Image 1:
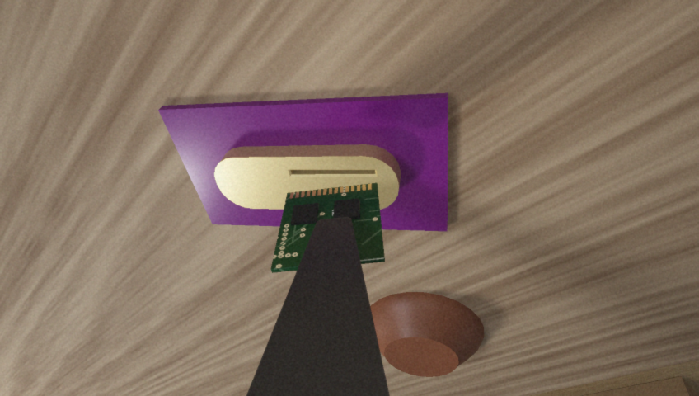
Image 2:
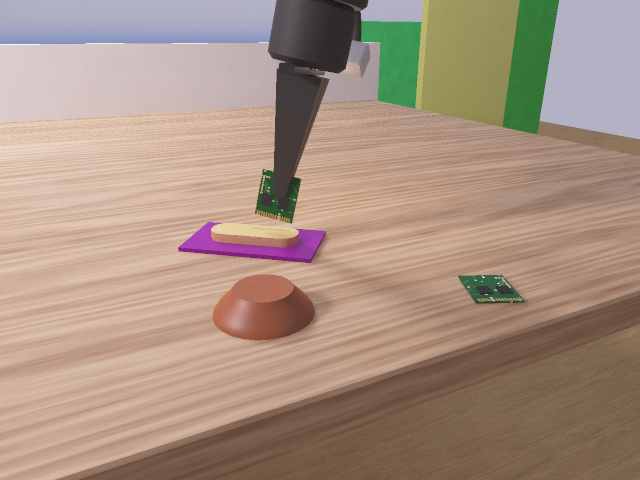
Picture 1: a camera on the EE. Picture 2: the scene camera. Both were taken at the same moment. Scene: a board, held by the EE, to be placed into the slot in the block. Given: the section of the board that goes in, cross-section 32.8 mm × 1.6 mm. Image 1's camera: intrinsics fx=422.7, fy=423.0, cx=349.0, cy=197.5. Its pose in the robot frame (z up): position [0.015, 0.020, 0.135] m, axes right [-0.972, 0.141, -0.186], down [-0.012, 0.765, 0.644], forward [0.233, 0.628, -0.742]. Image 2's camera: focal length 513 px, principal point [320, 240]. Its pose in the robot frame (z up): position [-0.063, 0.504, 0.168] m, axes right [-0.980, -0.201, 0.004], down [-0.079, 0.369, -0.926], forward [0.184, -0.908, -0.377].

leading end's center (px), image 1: [332, 189]
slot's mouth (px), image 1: [331, 173]
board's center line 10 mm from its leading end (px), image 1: [331, 205]
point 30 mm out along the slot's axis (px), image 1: [311, 228]
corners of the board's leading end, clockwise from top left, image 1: [287, 192], [377, 182], [377, 186], [288, 196]
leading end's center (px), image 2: [273, 218]
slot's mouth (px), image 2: [271, 229]
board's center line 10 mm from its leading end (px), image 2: [275, 207]
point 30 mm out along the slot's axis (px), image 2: [269, 195]
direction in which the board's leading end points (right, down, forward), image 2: [-0.21, 0.92, 0.33]
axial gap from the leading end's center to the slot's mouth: 9.8 mm
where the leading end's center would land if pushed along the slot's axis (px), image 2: [273, 229]
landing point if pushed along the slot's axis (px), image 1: [337, 172]

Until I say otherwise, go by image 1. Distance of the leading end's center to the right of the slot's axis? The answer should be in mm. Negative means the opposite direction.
2.1

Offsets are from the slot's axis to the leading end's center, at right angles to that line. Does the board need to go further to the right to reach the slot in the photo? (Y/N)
N

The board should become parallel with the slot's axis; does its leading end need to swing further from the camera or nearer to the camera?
nearer

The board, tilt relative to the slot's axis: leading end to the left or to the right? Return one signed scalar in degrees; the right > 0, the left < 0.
-8

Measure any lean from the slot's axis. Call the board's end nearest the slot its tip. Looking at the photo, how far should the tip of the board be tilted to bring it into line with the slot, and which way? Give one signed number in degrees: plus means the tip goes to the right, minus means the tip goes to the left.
8°

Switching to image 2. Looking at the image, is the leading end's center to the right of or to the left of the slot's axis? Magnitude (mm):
2.3 mm right

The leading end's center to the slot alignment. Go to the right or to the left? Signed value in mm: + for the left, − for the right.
2.3
